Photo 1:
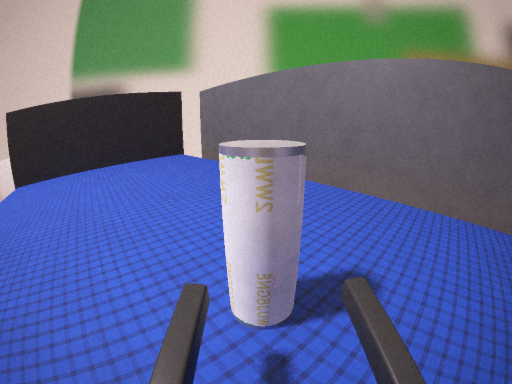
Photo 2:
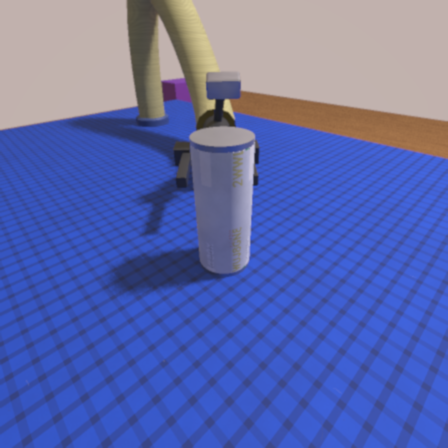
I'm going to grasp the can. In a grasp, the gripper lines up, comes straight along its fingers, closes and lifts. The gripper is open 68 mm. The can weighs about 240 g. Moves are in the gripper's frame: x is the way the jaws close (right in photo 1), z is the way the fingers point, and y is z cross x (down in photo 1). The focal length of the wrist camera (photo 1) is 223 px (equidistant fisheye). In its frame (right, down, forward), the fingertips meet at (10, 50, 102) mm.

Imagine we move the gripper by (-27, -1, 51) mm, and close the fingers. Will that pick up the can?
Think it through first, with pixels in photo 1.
Open fingertips: (183, 241) and (280, 241)
Their height above the table: 68 mm
Way in: a finger hits the can at (285, 250).
Answer: No

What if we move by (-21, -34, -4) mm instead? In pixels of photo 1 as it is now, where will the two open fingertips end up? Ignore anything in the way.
(151, 237) and (311, 237)
